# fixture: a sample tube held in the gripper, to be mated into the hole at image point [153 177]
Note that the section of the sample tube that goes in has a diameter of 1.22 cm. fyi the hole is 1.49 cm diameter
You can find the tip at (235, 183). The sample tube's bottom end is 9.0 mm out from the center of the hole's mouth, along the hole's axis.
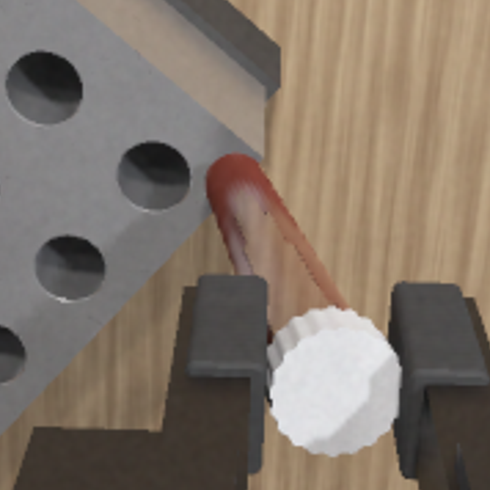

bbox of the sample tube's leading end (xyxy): [206, 155, 262, 210]
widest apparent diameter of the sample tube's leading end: 57 px
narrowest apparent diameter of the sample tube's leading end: 55 px
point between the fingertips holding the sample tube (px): (326, 328)
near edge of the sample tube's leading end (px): (239, 155)
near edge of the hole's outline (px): (159, 143)
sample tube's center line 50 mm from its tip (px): (269, 253)
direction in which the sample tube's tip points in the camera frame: [-0.18, -0.27, 0.95]
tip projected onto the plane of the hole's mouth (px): (236, 166)
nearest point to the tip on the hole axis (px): (149, 193)

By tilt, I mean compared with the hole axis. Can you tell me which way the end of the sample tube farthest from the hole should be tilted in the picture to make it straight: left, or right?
Left

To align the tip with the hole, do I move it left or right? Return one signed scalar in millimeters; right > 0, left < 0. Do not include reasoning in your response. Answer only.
-15.9

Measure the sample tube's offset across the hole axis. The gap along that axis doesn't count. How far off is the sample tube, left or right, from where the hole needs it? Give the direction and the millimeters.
15.9 mm right

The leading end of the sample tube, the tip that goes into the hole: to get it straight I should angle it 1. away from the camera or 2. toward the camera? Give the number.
2

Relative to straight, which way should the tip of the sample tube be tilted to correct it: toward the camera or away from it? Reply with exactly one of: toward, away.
toward

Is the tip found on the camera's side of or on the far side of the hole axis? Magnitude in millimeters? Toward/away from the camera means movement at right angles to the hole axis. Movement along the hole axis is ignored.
camera's side, 5.4 mm

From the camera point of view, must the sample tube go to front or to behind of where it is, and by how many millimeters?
To behind, 5.4 mm
